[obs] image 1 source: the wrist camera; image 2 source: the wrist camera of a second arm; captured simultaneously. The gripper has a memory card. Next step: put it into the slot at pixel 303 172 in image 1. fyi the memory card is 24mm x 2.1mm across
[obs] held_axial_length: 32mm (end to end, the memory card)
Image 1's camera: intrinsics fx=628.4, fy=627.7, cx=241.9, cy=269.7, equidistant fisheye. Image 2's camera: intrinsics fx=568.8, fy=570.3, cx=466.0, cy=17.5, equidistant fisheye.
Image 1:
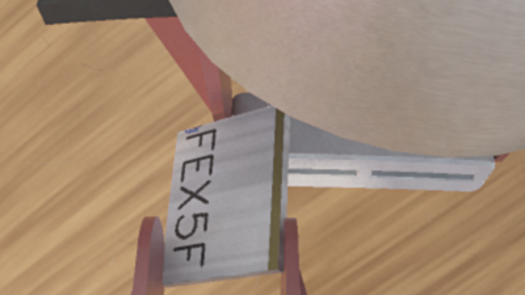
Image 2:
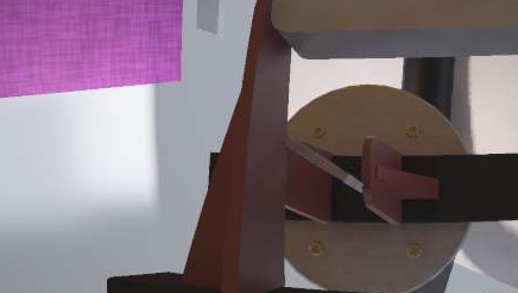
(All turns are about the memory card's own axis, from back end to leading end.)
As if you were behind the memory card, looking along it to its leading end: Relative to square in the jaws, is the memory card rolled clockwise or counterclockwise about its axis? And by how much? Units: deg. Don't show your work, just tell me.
counterclockwise, 30°
